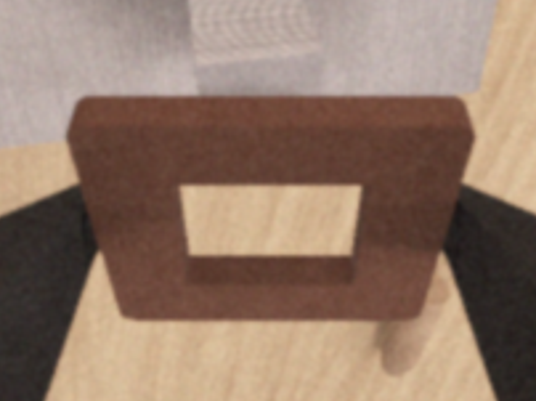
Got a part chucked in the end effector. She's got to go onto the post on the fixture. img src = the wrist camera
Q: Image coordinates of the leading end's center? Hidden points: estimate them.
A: (270, 208)
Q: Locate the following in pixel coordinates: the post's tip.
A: (261, 107)
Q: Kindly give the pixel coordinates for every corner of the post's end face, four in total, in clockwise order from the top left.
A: (195, 65), (323, 51), (319, 145), (204, 159)
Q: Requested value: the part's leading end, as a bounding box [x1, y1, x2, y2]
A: [71, 94, 469, 291]
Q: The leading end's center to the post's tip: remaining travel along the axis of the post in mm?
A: 9 mm
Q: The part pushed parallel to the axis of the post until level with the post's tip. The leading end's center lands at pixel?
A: (263, 173)
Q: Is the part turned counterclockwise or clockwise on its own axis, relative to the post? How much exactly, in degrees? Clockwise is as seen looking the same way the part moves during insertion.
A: 0°
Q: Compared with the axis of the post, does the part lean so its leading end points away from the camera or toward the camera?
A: Toward
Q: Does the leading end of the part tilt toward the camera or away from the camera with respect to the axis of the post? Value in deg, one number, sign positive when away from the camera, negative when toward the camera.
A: -6
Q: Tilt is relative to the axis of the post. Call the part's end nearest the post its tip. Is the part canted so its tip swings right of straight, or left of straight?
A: Right
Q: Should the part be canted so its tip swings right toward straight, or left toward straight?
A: Left
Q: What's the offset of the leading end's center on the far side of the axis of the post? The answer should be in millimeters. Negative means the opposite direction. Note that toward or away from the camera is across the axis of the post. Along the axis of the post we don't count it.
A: 18
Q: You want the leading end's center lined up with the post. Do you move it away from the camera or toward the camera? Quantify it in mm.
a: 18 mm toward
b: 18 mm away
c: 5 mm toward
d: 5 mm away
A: a
